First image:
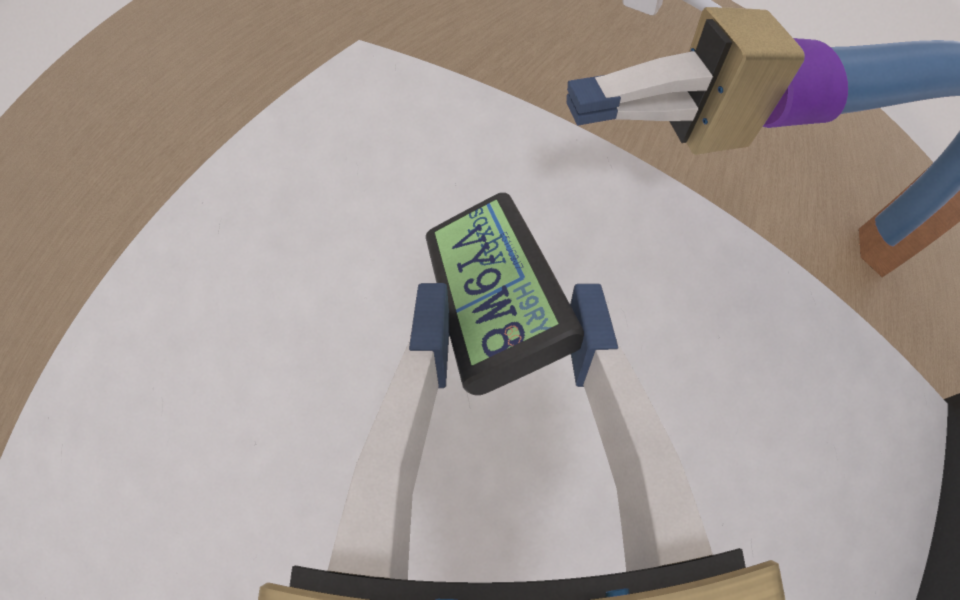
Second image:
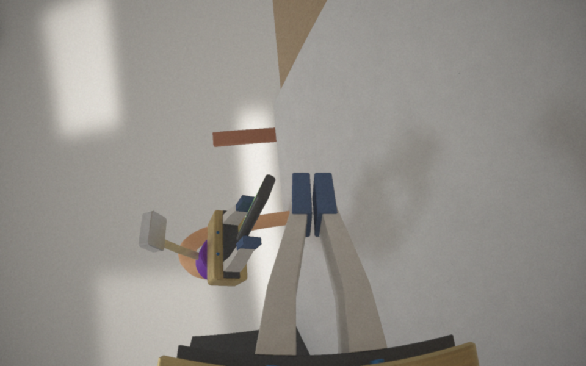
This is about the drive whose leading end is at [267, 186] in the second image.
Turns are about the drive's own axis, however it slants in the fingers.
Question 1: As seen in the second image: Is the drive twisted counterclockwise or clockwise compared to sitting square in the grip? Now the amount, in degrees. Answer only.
Clockwise, 24.5 degrees

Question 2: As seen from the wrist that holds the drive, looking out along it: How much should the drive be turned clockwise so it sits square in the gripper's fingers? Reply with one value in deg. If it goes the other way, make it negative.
24.5

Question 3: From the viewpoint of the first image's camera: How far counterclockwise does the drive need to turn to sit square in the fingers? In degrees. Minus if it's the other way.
-24.5

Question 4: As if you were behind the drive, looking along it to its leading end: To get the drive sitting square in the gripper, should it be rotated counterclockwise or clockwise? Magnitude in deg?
Clockwise, 24.5 degrees
